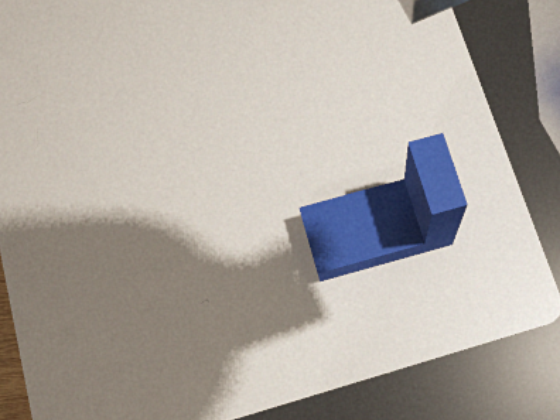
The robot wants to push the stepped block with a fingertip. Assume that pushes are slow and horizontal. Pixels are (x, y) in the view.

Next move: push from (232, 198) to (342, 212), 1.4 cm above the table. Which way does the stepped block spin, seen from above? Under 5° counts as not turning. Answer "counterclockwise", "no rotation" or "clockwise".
no rotation
